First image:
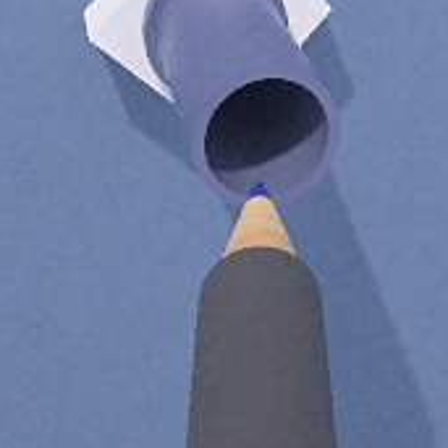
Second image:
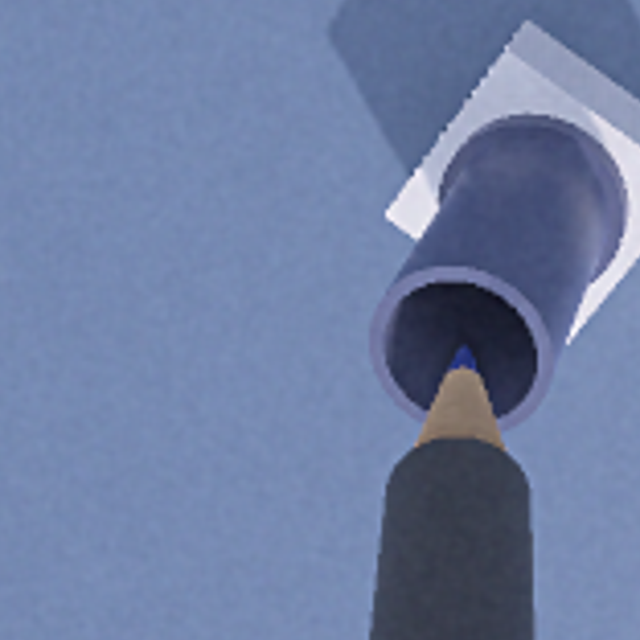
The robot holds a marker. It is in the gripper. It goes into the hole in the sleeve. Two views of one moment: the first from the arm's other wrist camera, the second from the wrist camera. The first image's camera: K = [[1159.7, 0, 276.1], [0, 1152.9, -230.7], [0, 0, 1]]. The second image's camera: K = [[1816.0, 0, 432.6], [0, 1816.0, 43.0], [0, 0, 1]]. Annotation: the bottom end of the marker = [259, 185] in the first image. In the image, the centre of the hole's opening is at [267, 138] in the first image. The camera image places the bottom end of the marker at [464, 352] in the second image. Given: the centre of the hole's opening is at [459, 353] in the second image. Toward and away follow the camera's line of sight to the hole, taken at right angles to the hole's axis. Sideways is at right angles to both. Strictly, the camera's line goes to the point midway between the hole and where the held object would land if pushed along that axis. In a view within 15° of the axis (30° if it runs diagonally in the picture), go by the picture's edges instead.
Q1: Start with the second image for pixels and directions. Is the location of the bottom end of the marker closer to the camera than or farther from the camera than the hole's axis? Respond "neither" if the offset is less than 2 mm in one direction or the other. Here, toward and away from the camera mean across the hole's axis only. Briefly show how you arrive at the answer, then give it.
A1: The second image: leading end at [464, 352], hole at [459, 353]
The first image: leading end at [259, 185], hole at [267, 138]
Let g be the gap along the axis, d the offset away from the second image's camera, and s the offset to the right in the second image
s ≈ 0.4 mm
In the second image it looks -0.3 mm out along the axis: 0.51 g + 0.86 d = -0.3
In the first image it looks 5.1 mm out along the axis: 0.49 g - 0.49 d - 0.72 s = 5.1
Solving: g = 6.7 mm, d = -4.3 mm
=> closer
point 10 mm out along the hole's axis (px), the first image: [283, 172]
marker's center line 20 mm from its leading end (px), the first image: [259, 263]
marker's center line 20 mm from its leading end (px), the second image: [460, 450]
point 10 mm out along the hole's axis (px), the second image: [438, 395]
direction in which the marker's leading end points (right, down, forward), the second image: [0.04, -0.33, 0.94]
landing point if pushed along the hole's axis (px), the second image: [477, 325]
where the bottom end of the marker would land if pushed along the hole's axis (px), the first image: [249, 162]
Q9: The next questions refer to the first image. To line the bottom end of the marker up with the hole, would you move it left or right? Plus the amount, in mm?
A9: 3.7 mm right
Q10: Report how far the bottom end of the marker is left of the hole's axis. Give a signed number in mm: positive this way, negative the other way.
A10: 3.7
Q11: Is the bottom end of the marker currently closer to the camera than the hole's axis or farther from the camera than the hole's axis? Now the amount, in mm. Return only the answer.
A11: 2.2 mm farther
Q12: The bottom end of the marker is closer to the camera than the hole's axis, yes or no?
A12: no
